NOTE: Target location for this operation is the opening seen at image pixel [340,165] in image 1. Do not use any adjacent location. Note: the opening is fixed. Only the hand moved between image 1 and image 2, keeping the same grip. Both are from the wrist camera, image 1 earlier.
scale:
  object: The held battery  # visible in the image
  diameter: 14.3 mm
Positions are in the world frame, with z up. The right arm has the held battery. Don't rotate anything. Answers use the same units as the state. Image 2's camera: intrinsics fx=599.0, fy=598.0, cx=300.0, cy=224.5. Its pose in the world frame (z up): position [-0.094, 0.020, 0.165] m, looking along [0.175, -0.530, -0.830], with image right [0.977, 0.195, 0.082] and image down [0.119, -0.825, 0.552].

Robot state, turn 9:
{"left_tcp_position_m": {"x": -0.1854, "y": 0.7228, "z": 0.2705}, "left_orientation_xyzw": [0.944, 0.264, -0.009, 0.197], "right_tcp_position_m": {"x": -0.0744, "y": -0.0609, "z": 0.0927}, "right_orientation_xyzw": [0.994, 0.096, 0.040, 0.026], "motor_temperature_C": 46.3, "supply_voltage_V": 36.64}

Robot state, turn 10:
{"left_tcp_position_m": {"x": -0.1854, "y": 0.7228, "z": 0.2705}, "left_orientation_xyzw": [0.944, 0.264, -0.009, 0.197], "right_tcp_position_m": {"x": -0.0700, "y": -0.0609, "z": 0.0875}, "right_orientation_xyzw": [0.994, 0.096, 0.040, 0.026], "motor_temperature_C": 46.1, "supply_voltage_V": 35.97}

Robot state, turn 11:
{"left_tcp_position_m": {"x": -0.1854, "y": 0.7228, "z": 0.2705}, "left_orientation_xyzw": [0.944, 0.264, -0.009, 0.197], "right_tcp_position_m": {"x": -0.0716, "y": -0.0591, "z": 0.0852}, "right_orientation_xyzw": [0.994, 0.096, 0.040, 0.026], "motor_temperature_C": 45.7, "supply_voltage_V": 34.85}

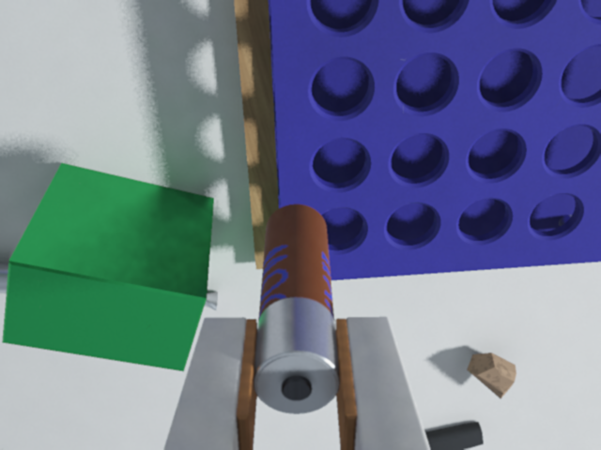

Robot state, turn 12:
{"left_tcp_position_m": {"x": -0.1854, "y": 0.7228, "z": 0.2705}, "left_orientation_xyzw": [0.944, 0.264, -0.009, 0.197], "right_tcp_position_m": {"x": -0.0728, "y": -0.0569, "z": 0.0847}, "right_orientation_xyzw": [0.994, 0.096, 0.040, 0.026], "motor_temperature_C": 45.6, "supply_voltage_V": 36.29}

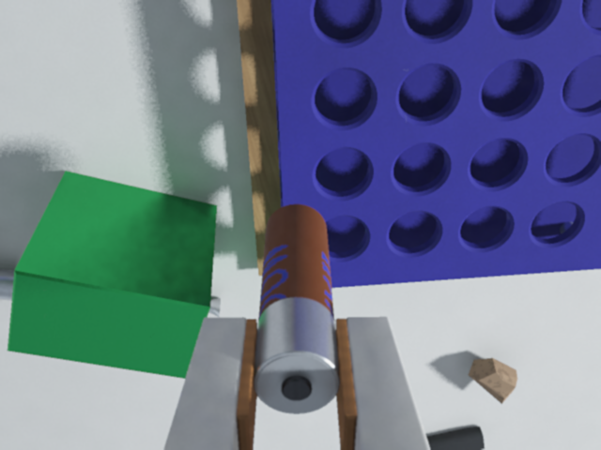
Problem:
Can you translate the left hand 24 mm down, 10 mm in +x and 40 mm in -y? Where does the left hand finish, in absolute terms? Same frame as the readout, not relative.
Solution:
{"x": -0.1754, "y": 0.6828, "z": 0.2465}
